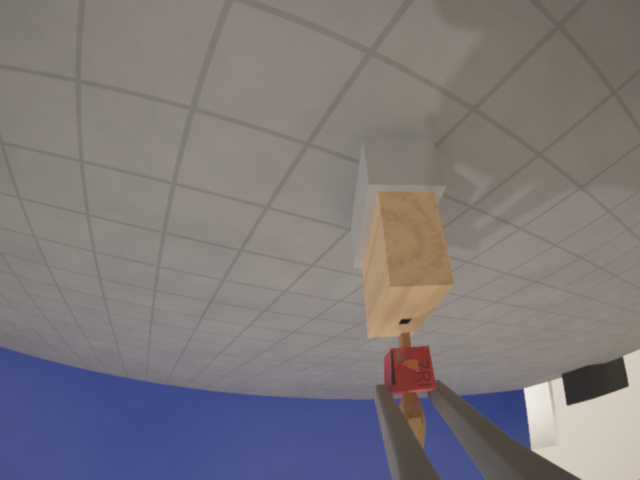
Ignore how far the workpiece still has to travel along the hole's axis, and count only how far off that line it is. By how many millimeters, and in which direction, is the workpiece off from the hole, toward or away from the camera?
3 mm toward the camera

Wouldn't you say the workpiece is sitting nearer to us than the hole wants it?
Yes

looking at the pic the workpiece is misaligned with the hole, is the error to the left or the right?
to the left

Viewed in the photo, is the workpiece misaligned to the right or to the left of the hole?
Left

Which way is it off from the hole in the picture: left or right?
Left
